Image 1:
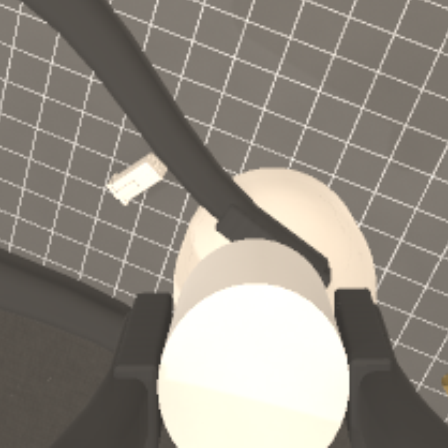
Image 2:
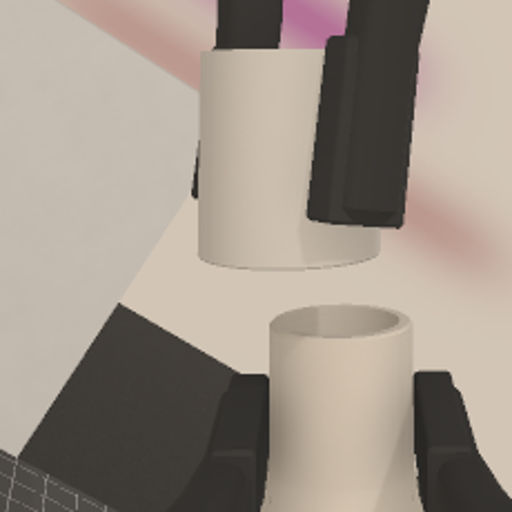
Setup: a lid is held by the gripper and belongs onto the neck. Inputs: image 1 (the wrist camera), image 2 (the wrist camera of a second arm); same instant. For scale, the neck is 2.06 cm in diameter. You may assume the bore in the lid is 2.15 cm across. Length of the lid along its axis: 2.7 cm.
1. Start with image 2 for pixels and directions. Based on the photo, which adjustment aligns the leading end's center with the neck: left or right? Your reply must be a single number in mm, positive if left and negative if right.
-7
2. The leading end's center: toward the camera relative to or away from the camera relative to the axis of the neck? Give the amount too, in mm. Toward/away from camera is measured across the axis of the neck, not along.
toward, 11 mm
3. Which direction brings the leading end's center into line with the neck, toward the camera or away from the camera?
away
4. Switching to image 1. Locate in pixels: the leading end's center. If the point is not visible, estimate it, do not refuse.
(253, 318)
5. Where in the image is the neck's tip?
(283, 372)
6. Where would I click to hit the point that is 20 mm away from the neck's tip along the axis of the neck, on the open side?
(288, 422)
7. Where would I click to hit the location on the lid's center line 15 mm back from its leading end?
(253, 351)
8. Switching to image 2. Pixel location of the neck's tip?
(341, 320)
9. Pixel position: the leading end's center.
(289, 253)
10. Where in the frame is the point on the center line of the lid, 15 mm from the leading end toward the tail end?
(289, 139)
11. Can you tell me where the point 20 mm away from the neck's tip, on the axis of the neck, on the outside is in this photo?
(340, 178)
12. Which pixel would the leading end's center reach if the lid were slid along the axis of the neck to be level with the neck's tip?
(289, 341)
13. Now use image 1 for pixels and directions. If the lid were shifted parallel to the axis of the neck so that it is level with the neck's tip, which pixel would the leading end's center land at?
(253, 298)
